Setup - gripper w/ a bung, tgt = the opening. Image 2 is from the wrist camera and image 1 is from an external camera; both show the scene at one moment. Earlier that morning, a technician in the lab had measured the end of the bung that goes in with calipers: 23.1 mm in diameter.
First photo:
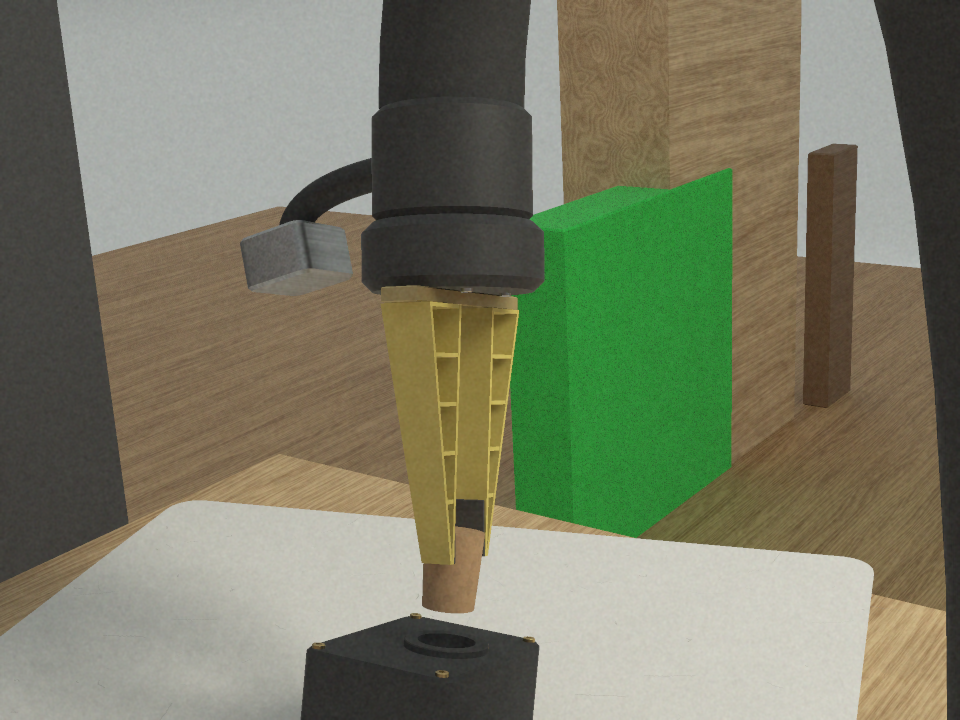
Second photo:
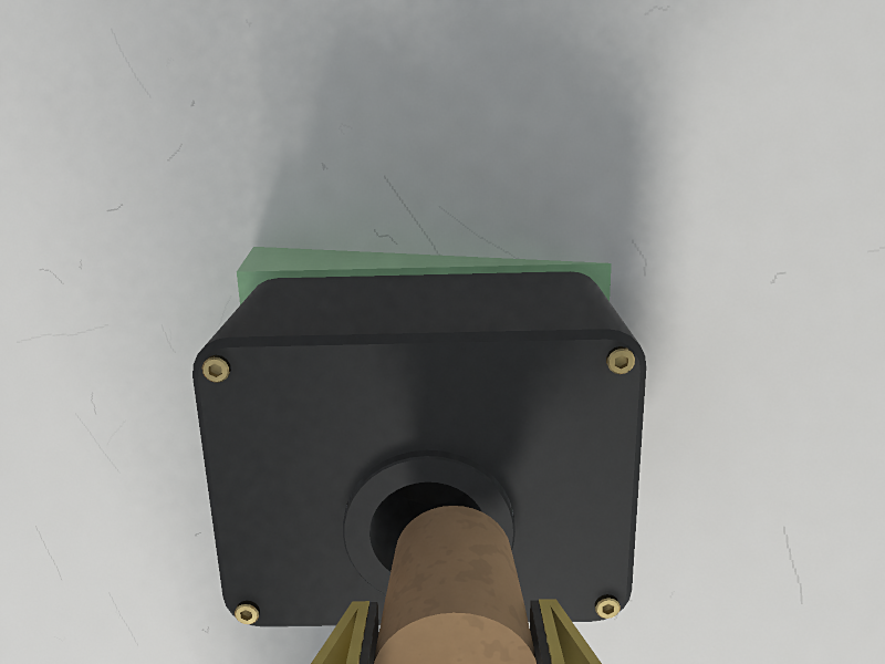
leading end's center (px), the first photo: (448, 607)
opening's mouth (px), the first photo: (446, 640)
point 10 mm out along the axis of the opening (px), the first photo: (448, 616)
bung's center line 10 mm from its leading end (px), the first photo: (450, 582)
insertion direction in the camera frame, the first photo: [-0.09, 1.00, 0.03]
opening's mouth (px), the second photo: (428, 534)
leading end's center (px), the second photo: (453, 556)
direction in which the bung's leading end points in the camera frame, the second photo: [0.01, -0.33, 0.95]
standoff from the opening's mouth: 12 mm
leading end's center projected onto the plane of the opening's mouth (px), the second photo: (452, 520)
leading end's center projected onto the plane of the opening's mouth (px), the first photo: (445, 637)

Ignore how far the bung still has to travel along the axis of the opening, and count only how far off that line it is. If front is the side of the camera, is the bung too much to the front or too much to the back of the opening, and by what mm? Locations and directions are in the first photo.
Too much to the back, 6 mm.

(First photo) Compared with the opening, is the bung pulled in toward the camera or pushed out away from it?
Pushed out
